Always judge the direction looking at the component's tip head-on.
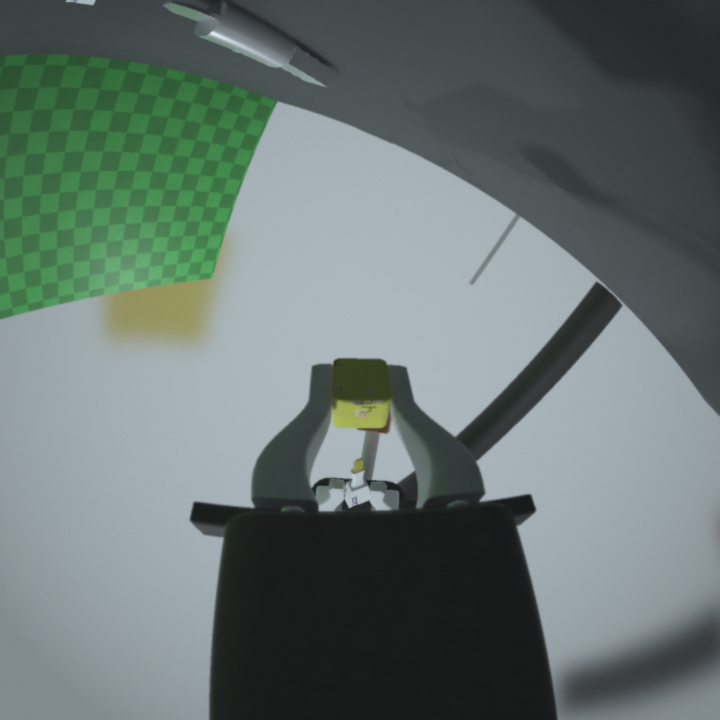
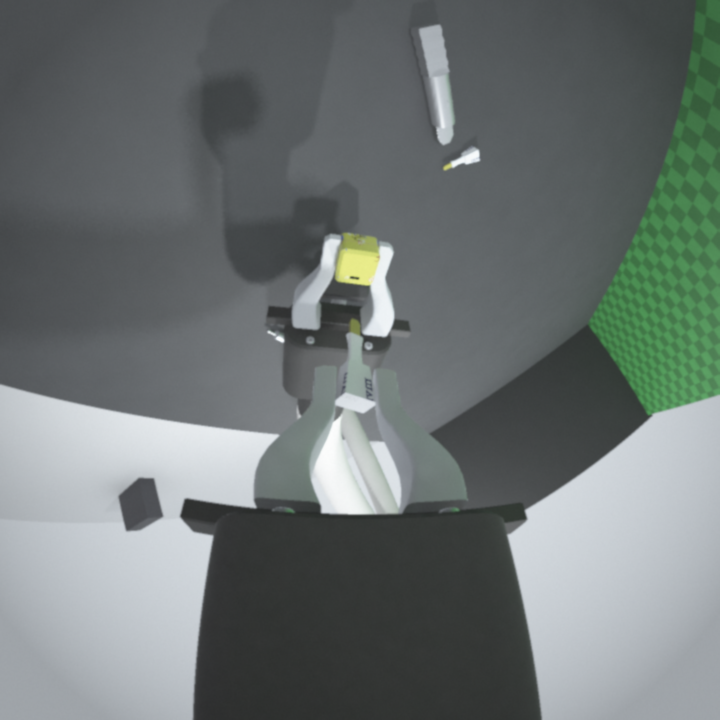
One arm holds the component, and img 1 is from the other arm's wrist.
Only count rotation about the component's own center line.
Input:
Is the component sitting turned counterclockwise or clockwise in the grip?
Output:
Counterclockwise
